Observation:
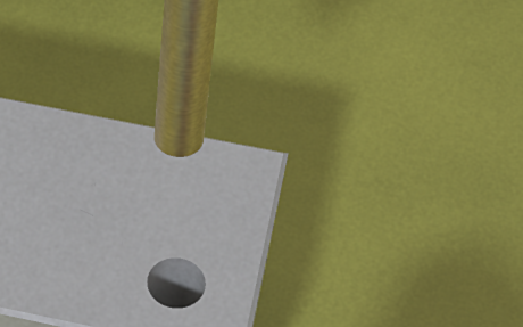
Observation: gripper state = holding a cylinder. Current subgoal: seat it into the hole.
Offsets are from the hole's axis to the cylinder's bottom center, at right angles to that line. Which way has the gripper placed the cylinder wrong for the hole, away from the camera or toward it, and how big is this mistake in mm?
Away from the camera, 2 mm.

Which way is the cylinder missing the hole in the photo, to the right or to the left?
It's missing it to the left.

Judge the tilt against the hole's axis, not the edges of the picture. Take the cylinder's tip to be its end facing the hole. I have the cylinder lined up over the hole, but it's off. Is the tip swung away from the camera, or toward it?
Toward the camera.

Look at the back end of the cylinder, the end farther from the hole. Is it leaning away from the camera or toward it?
Away
